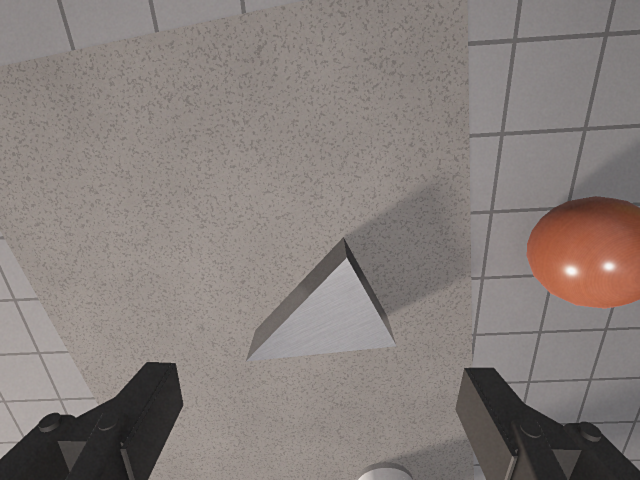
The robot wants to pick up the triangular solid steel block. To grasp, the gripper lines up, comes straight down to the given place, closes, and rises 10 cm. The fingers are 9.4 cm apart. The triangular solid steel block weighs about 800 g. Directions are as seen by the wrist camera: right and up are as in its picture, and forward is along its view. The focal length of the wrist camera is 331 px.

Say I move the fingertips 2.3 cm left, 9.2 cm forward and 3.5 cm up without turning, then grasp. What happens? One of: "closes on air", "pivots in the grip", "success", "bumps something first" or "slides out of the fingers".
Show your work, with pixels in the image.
Open fingertips: [205, 261] and [358, 264]
Their height above the table: 1.8 cm
Way in: a finger hits the triangular solid steel block at [360, 289].
Answer: bumps something first

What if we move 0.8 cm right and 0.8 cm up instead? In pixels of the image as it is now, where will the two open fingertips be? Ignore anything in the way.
[203, 359] and [482, 363]

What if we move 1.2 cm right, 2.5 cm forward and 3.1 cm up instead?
[235, 283] and [462, 286]

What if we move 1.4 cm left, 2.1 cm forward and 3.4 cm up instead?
[168, 275] and [402, 279]

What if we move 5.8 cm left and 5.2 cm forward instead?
[107, 338] and [297, 341]

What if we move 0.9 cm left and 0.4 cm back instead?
[148, 388] and [436, 393]

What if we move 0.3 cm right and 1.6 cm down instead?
[190, 432] and [469, 437]

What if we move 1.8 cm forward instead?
[200, 363] and [439, 367]
